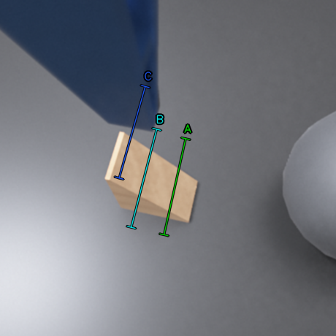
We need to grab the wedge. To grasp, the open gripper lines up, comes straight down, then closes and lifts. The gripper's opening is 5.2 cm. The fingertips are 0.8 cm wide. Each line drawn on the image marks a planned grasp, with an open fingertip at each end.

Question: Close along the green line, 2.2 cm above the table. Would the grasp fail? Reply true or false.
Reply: true
